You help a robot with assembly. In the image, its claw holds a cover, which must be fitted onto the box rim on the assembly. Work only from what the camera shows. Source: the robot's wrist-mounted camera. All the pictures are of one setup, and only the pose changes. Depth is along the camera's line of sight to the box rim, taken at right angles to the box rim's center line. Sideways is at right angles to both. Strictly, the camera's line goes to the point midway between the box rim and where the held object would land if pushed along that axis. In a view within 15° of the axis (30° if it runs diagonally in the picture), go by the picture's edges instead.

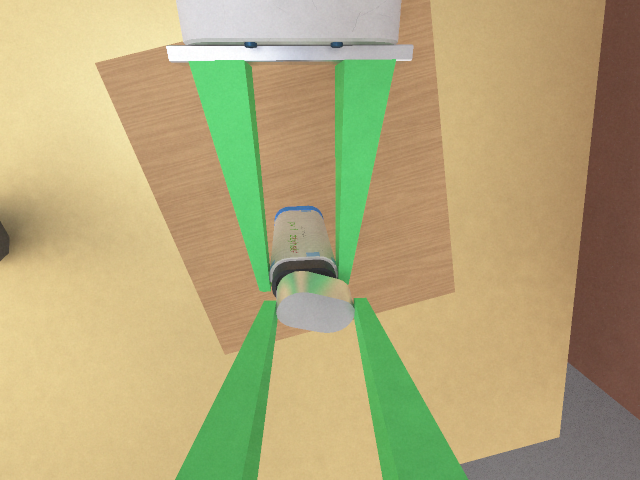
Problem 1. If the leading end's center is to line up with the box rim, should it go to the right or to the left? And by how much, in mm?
4.5 mm left
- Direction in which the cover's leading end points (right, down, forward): [-0.10, -0.59, 0.80]

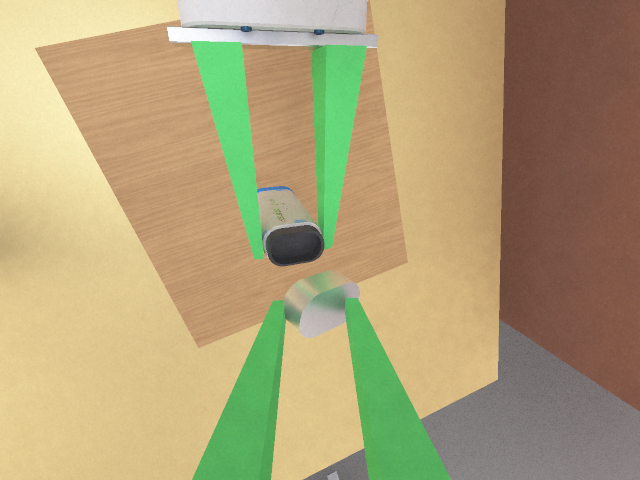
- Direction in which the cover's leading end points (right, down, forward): [-0.63, -0.36, 0.69]

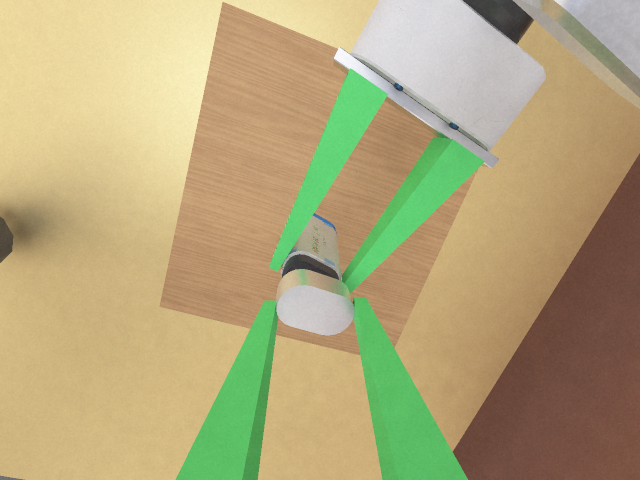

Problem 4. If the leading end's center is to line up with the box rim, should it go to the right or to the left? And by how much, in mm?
1.9 mm left
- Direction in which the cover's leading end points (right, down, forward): [-0.11, -0.43, 0.90]

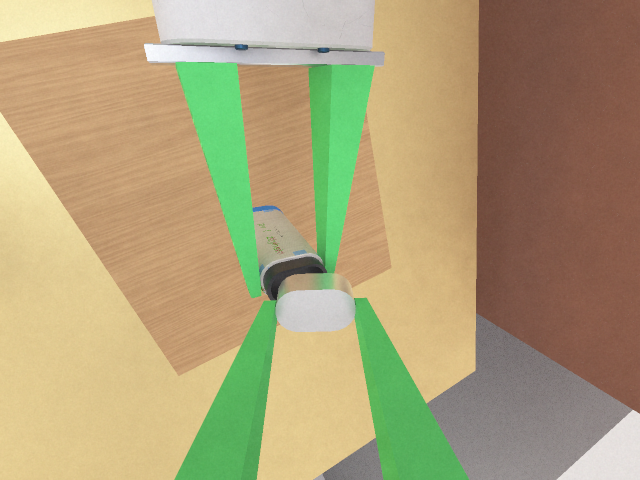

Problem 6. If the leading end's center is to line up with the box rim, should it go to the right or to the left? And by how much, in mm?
4.8 mm left
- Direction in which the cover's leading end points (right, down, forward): [-0.03, -0.43, 0.90]

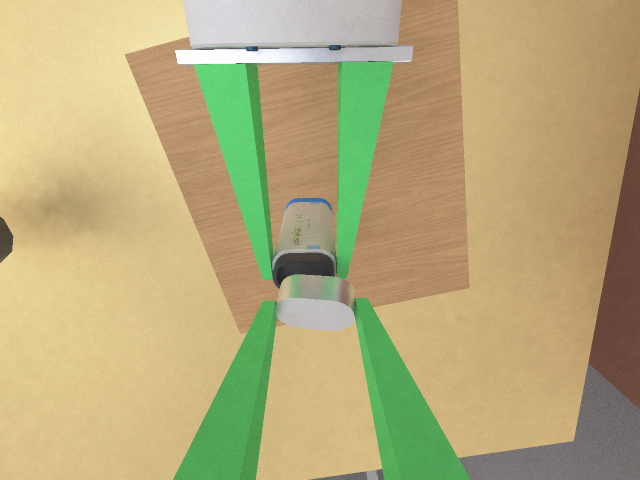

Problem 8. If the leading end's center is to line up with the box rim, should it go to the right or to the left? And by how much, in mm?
8.0 mm left
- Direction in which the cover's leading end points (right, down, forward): [0.11, -0.66, 0.74]

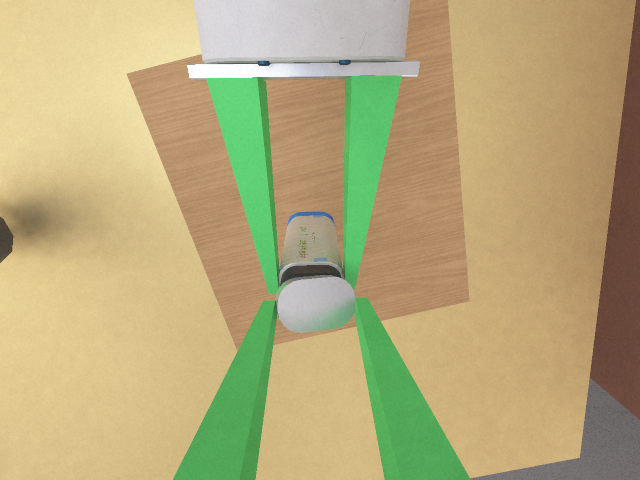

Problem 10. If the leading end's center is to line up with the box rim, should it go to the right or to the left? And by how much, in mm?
0.4 mm left
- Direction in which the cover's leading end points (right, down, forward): [-0.21, 0.04, 0.98]
